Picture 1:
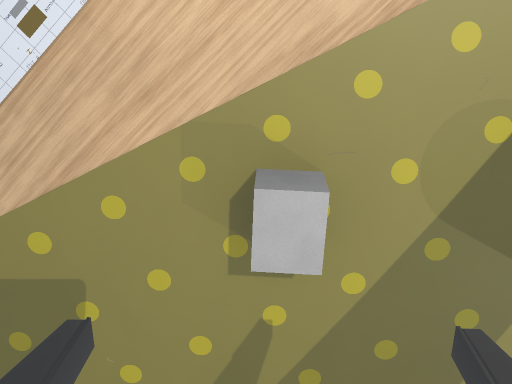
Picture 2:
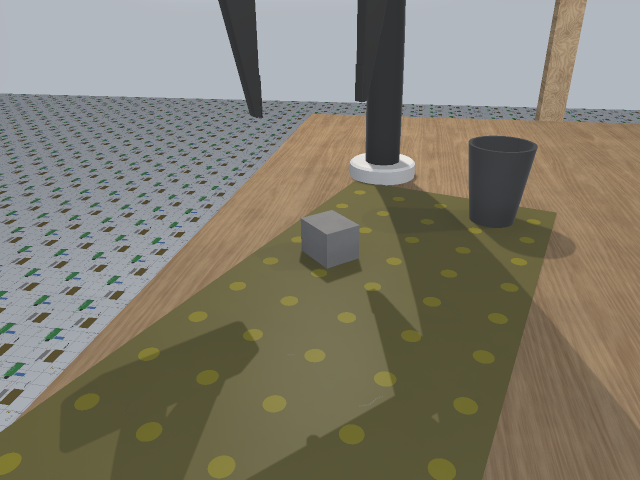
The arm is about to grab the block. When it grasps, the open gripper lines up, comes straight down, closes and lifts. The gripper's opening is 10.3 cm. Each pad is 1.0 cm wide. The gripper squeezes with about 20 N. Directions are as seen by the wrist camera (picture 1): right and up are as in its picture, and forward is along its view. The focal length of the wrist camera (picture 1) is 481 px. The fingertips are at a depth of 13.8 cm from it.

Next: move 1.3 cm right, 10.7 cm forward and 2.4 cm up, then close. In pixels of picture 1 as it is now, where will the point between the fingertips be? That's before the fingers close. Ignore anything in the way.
(290, 225)

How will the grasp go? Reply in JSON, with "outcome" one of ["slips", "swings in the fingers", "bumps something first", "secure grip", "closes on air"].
{"outcome": "secure grip"}
